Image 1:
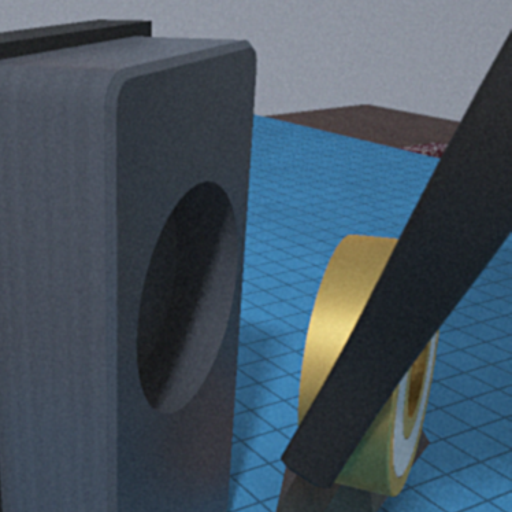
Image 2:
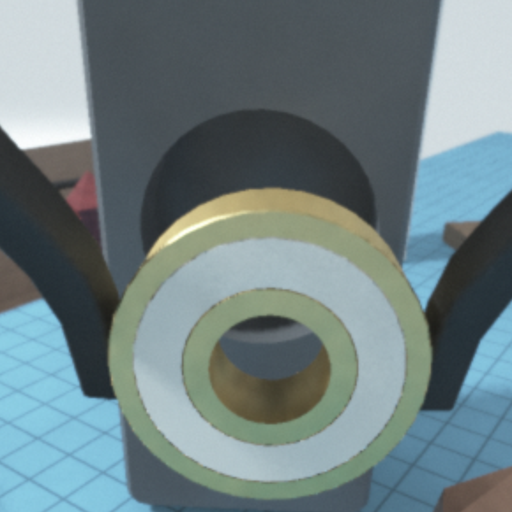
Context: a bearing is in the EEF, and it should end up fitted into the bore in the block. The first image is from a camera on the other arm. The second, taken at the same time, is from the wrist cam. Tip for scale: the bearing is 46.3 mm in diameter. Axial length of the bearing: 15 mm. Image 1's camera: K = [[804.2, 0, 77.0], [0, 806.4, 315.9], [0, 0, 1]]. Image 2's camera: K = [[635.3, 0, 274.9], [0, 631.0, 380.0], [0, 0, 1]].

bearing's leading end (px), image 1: [335, 356]
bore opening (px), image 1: [192, 299]
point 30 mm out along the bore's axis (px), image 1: [343, 330]
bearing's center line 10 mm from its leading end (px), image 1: [390, 365]
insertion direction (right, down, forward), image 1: [-0.84, -0.20, 0.50]
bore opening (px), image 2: [259, 237]
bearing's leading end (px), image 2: [271, 332]
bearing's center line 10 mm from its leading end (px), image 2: [270, 357]
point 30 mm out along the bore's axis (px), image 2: [250, 294]
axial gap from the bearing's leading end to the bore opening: 28.3 mm
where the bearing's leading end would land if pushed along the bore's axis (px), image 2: [275, 272]
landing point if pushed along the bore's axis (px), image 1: [198, 325]
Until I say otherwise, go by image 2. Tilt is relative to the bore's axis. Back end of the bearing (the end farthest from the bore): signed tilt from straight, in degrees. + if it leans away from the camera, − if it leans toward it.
-3°
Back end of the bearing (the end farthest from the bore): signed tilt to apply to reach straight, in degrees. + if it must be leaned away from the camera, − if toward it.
3°
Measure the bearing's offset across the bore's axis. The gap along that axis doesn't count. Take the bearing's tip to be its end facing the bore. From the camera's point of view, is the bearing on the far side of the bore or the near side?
The far side
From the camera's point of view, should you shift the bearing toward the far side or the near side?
The near side
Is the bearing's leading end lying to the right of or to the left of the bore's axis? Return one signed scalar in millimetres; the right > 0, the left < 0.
4.0
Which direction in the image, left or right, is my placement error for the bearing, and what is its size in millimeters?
Right, 4.0 mm
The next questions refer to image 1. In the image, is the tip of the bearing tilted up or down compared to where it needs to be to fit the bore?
down
